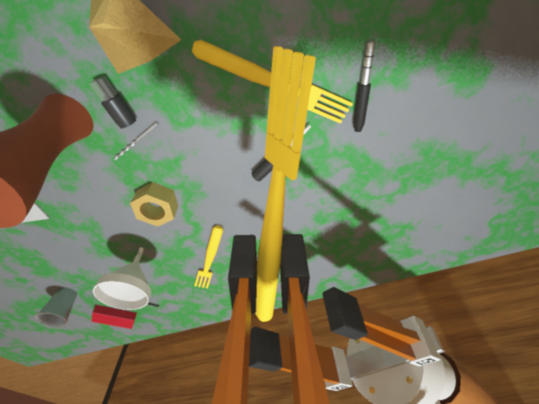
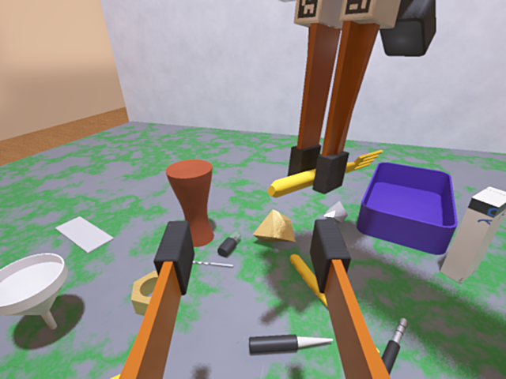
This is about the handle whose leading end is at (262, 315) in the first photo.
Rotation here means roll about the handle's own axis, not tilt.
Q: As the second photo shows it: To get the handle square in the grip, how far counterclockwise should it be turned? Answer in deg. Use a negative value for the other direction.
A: 30
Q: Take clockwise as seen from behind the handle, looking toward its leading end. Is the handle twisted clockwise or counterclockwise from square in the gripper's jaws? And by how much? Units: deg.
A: Counterclockwise, 30°
